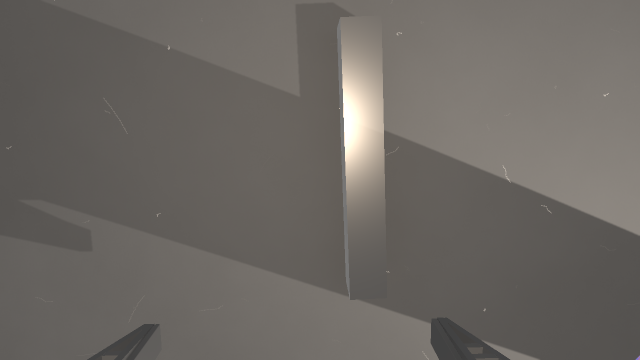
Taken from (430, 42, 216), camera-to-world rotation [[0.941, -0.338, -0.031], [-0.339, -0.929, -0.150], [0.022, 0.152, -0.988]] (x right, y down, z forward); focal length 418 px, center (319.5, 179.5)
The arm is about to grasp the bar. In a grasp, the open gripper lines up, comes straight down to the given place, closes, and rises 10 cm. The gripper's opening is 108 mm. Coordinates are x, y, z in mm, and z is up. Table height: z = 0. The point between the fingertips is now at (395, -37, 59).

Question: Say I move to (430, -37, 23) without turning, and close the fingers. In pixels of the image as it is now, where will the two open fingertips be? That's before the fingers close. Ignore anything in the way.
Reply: (256, 274) and (479, 269)

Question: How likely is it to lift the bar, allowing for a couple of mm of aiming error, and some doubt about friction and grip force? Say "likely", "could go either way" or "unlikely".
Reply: could go either way
